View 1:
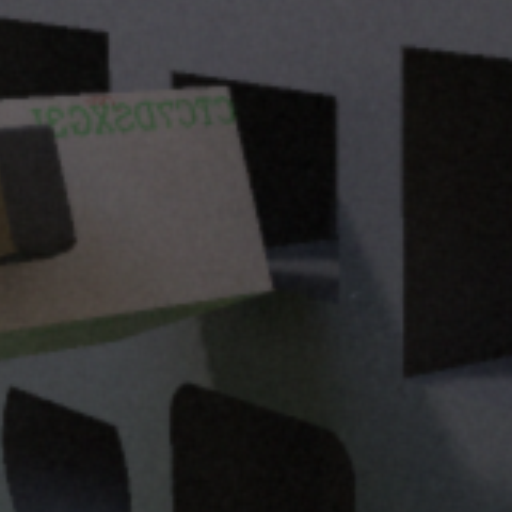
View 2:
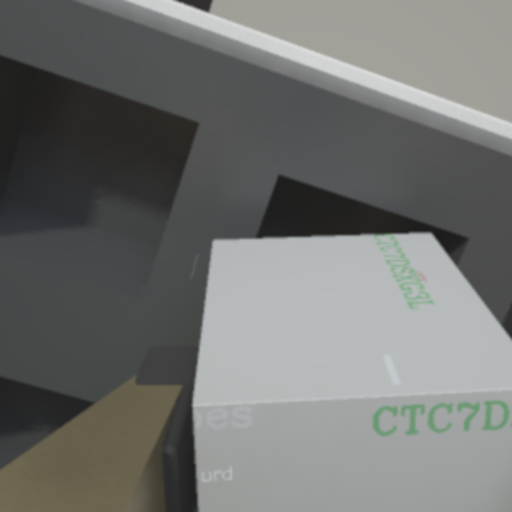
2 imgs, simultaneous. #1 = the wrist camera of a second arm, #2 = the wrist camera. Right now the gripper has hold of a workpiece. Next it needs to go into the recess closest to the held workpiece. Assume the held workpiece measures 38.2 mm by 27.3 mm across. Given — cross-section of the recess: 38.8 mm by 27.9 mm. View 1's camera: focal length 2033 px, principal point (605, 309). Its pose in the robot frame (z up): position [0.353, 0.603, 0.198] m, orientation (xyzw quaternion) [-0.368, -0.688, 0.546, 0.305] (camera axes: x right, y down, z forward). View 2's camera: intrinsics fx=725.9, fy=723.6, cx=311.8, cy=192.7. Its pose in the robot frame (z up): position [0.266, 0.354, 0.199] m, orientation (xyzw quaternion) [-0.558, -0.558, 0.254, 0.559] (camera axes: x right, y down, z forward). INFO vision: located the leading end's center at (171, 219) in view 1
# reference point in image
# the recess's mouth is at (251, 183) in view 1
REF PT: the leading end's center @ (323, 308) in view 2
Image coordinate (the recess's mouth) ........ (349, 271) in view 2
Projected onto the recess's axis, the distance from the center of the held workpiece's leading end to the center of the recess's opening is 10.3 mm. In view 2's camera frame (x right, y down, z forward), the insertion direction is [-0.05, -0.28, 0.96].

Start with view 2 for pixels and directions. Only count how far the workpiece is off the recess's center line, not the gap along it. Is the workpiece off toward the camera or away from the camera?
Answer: away from the camera
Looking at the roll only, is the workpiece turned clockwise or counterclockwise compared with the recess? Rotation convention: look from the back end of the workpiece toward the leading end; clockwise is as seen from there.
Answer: Counterclockwise
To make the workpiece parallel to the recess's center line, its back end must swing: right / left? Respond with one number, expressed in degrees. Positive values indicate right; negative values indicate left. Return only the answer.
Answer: -2.3
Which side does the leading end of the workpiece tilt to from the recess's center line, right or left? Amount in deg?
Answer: Left, 2.3°
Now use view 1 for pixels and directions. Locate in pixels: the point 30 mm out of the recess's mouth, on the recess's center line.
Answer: (57, 206)
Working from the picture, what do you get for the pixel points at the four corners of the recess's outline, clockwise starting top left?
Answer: (170, 70), (336, 95), (339, 305), (176, 261)
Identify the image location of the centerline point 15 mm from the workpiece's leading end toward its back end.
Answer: (75, 230)
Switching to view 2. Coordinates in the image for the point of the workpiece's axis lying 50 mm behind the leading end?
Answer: (368, 494)
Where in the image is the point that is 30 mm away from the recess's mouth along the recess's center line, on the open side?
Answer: (369, 346)
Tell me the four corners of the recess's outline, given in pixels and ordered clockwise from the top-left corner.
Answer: (278, 173), (469, 237), (415, 361), (231, 305)
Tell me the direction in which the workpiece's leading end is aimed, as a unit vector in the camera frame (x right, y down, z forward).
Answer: [-0.09, -0.27, 0.96]
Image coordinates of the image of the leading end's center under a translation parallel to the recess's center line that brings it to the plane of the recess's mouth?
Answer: (319, 285)
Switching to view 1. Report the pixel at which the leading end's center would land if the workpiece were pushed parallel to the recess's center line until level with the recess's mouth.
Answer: (233, 211)
